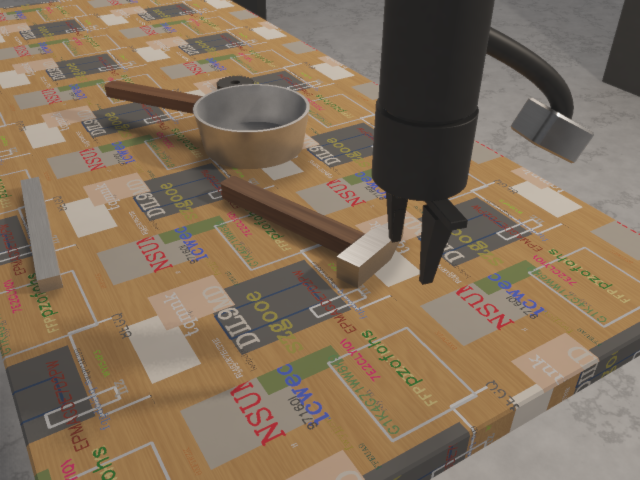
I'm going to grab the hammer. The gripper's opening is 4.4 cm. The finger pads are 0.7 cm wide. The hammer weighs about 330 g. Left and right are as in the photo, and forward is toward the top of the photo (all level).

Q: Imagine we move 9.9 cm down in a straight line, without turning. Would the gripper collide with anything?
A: Yes
